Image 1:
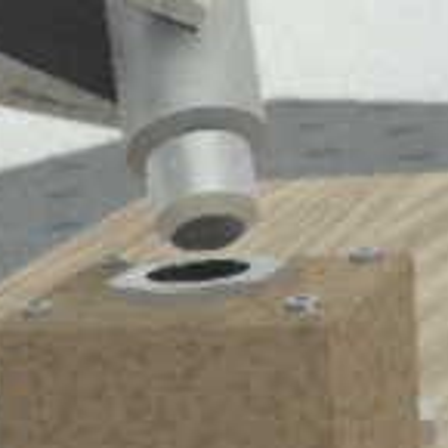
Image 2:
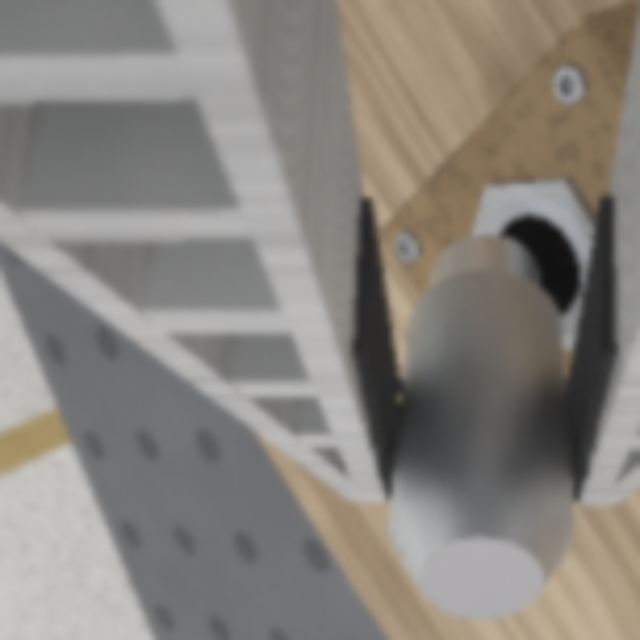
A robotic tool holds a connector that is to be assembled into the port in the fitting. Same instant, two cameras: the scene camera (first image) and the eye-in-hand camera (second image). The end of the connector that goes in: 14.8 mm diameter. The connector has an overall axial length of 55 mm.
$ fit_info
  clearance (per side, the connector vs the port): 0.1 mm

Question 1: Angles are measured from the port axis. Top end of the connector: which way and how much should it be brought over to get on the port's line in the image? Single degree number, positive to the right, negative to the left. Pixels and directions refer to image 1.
4°

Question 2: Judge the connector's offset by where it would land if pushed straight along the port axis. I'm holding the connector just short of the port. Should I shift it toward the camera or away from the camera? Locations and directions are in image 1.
I should shift it away from the camera.

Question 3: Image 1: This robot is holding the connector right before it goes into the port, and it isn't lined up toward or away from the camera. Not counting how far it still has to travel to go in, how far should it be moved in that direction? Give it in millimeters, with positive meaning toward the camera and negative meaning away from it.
-4 mm

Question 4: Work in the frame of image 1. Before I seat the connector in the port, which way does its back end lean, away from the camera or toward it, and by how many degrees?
Away from the camera, by 39 degrees.

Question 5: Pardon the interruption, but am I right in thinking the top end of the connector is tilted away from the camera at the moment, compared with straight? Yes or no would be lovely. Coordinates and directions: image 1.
Yes
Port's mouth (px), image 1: x=198, y=271
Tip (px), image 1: x=208, y=233
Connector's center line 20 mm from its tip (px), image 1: x=191, y=108
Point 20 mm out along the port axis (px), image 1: x=188, y=128
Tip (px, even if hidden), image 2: x=484, y=273
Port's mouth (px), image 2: x=536, y=268
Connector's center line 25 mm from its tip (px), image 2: x=483, y=391
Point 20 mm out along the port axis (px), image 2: x=444, y=315
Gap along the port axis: 0.006 m
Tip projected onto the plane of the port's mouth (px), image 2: x=511, y=260
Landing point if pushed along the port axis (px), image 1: x=210, y=276

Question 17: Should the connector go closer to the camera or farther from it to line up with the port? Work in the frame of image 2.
Closer

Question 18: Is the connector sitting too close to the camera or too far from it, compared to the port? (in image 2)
Too far
